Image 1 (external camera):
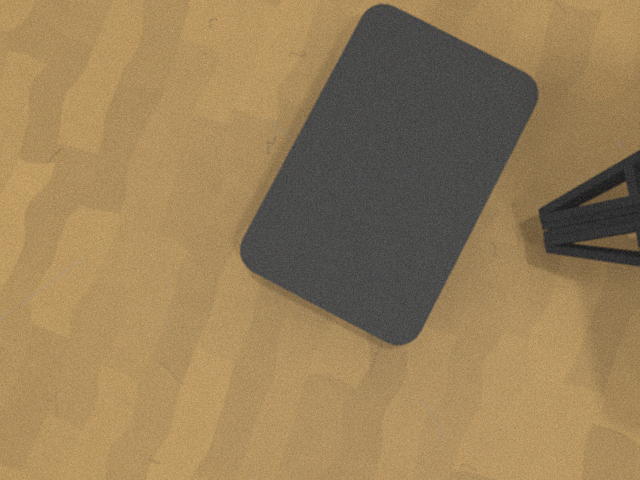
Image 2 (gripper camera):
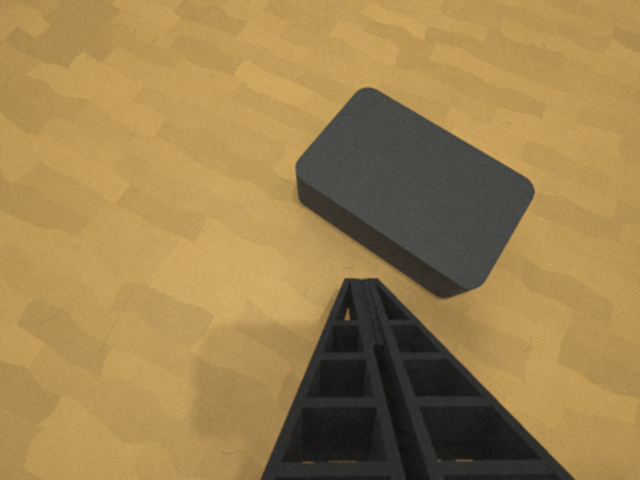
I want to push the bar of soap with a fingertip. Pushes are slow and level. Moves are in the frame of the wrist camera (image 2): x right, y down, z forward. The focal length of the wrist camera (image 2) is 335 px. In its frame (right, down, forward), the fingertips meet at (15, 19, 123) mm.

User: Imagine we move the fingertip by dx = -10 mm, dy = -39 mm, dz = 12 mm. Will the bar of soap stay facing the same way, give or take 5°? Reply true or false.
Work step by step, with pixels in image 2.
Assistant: The push goes from (360, 290) to (331, 188).
In image 2, it goes mostly up.
The center of mass is at (406, 191). Projected to the push's height, it's at (409, 186).
The push's line passes left of the center of mass.
Pushing up, left of the center of mass, turns it clockwise.
Answer: false
